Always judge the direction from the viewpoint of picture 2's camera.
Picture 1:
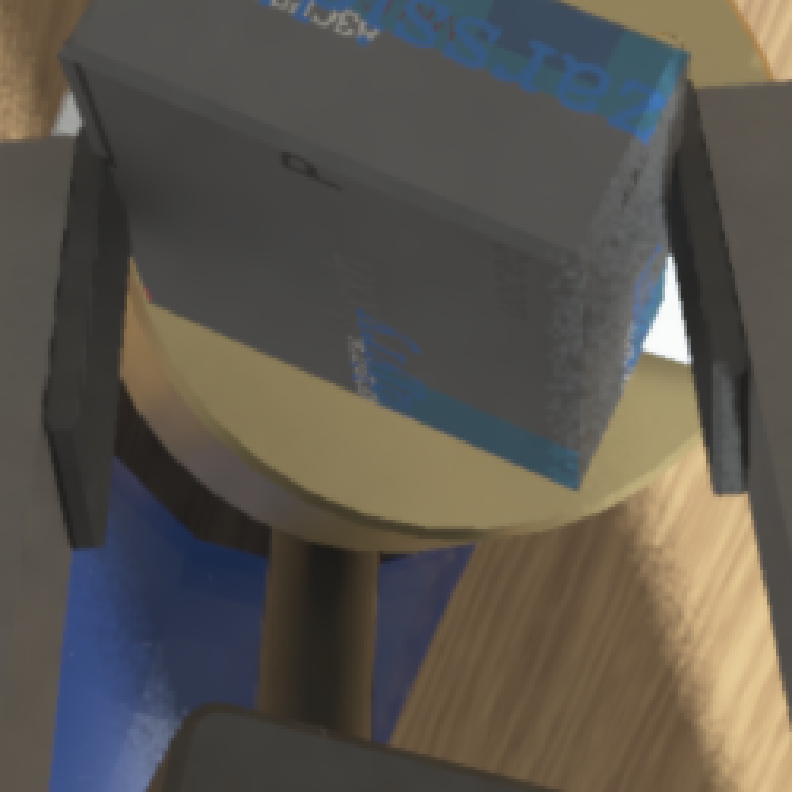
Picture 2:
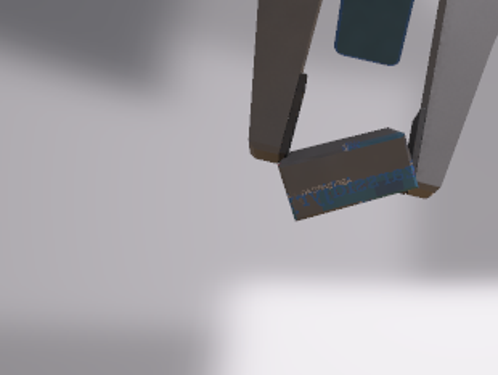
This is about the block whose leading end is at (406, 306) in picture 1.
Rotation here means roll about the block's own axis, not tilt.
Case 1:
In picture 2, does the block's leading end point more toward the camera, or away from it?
Toward
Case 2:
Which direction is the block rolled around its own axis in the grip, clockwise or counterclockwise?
Counterclockwise
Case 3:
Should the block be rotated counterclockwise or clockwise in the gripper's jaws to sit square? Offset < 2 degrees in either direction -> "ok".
Clockwise
